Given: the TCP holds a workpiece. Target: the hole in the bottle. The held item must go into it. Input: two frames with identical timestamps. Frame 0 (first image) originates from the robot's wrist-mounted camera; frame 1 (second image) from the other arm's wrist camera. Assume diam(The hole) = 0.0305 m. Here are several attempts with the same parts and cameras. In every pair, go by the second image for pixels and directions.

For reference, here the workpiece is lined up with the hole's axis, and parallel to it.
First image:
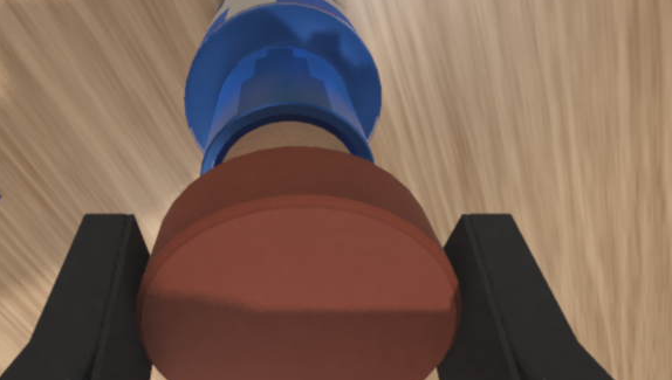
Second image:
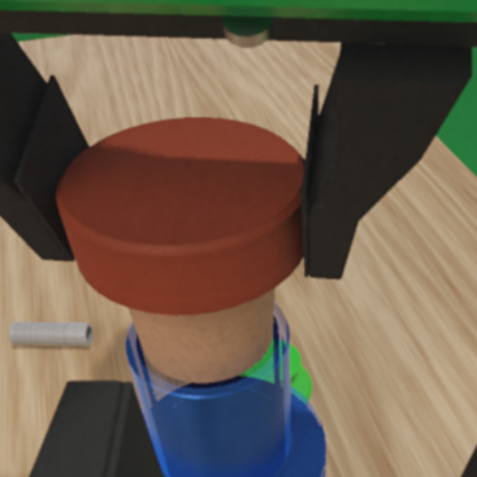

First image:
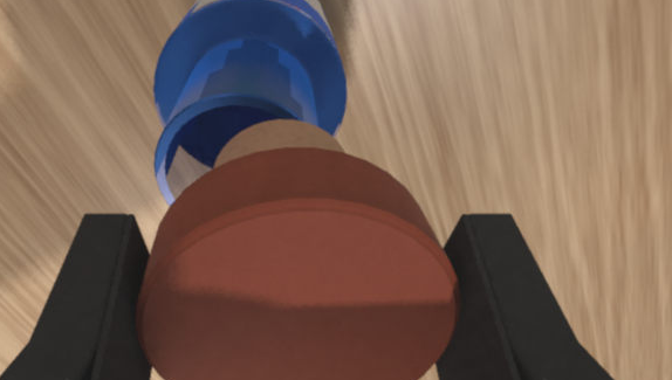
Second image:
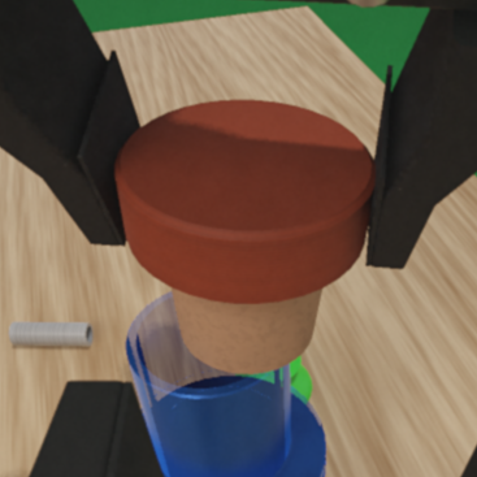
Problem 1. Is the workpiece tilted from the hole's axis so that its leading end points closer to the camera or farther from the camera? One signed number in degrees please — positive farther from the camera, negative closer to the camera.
1.1
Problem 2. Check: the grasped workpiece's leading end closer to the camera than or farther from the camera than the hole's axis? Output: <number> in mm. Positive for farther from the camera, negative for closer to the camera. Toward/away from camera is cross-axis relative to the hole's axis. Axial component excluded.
-2.0
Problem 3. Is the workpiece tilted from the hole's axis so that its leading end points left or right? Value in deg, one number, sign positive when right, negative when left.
-3.2
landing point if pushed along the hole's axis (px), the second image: x=248, y=336
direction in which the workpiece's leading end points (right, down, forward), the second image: [-0.04, 0.67, 0.74]

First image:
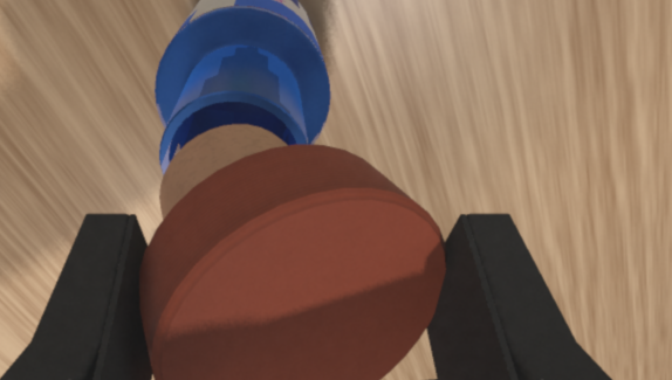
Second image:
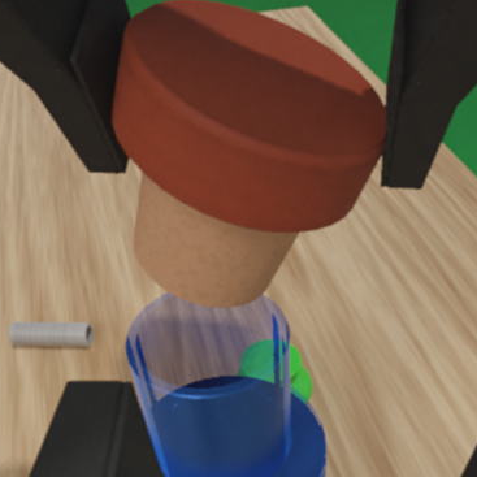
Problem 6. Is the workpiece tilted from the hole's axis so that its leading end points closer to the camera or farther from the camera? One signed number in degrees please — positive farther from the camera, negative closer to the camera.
6.6
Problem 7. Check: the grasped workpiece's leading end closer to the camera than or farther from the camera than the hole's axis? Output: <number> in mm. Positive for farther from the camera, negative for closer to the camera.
3.4
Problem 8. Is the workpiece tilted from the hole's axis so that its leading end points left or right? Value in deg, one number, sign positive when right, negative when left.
-20.0
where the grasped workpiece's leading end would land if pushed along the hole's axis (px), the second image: x=214, y=322
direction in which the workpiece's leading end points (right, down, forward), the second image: [-0.34, 0.60, 0.72]

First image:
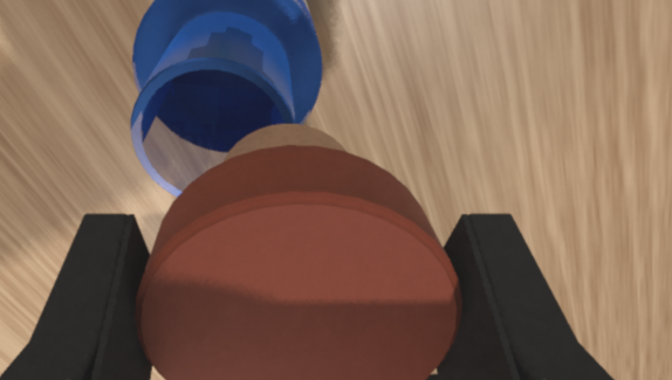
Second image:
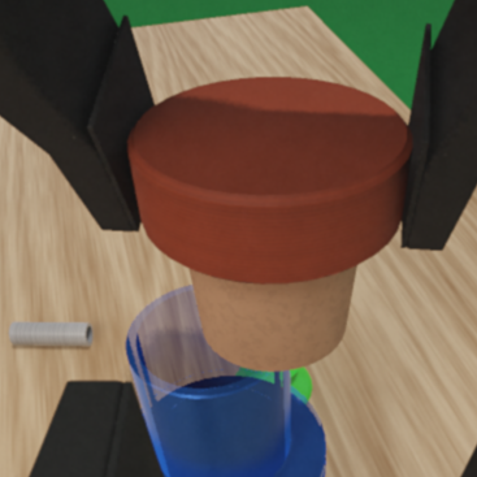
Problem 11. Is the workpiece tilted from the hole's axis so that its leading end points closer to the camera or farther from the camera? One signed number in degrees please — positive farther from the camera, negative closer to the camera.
-2.6
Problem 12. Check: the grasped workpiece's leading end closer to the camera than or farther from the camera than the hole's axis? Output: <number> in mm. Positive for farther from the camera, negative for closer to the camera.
-8.8
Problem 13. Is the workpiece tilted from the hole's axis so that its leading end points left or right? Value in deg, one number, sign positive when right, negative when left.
-0.9
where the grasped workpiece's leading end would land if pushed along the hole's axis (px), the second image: x=275, y=357
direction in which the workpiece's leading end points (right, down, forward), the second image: [0.01, 0.71, 0.70]

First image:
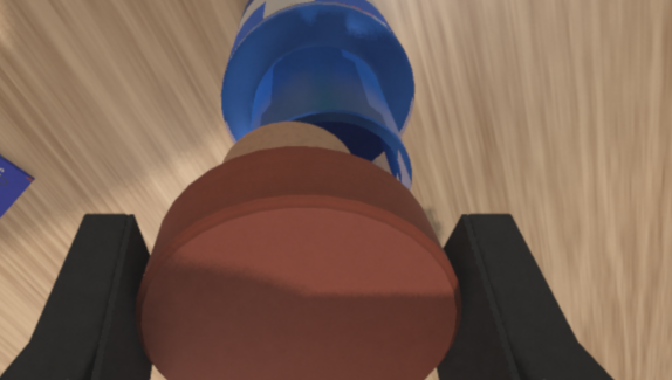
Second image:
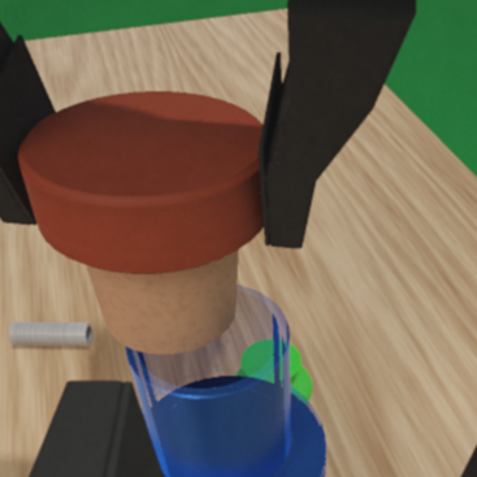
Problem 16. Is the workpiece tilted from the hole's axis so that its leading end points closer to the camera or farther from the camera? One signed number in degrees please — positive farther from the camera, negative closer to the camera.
-2.3
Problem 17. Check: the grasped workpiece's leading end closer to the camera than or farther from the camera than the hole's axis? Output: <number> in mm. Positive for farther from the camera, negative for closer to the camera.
5.3
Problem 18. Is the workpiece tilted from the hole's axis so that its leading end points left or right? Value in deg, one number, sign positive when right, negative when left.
-2.8
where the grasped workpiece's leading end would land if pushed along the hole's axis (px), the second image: x=173, y=322
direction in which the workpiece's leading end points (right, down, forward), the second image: [-0.02, 0.71, 0.70]
